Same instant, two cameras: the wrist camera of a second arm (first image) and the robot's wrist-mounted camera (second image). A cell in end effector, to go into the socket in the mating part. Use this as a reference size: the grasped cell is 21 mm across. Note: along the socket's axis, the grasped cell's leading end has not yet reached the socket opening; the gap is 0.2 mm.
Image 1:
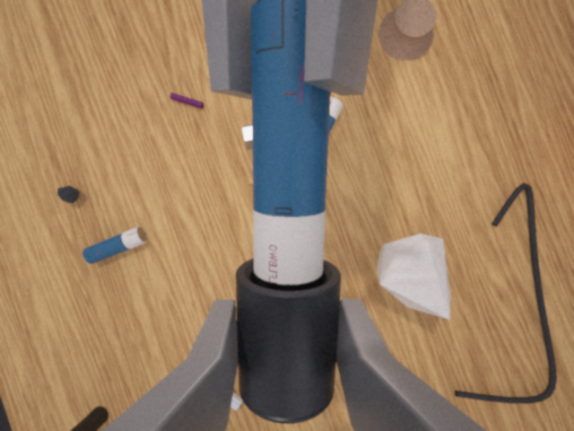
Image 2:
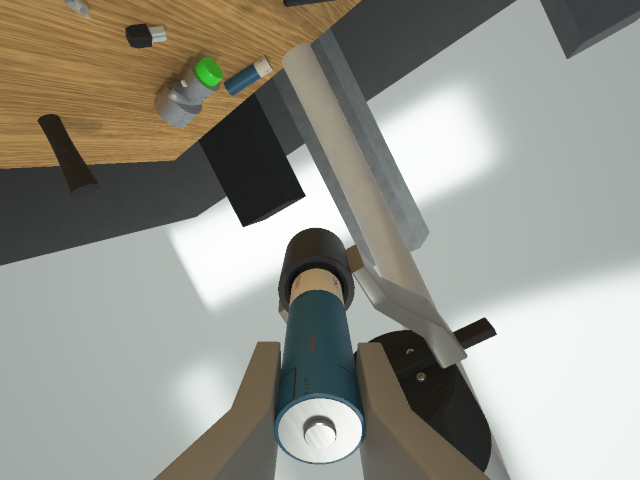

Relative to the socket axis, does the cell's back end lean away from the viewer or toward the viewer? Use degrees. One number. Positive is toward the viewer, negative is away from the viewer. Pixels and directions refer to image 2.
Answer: 0.0

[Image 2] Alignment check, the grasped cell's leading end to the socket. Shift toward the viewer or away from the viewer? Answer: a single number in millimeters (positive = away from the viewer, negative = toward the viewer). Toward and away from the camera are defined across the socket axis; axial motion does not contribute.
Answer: 0.0

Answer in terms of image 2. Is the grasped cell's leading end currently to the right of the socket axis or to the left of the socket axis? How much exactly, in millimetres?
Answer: 0.0 mm

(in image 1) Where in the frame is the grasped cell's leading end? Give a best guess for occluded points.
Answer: x=288, y=270

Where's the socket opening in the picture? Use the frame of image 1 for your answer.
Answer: x=288, y=270

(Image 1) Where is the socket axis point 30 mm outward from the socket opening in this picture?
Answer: x=289, y=172

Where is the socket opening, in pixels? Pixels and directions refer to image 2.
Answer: x=316, y=291

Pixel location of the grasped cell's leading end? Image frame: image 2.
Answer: x=316, y=291

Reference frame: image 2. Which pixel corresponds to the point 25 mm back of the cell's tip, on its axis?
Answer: x=317, y=323

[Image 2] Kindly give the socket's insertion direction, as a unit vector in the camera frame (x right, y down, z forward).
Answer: [0.00, -0.33, 0.94]

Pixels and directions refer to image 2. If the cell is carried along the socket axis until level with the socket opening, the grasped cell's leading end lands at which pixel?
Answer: x=316, y=291

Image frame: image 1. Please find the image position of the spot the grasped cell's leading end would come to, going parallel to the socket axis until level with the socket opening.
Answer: x=288, y=270
